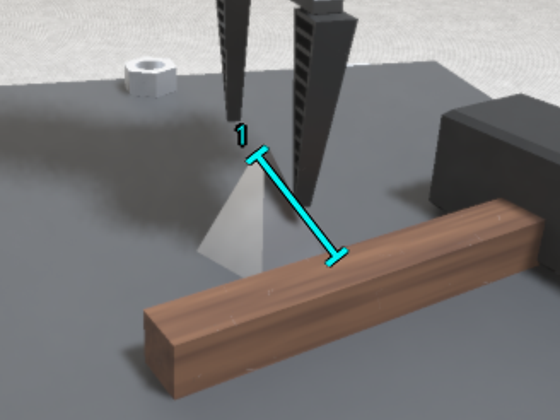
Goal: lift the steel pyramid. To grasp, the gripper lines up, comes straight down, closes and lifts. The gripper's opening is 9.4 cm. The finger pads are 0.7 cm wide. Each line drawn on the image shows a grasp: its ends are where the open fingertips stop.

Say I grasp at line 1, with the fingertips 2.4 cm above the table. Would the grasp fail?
Yes.
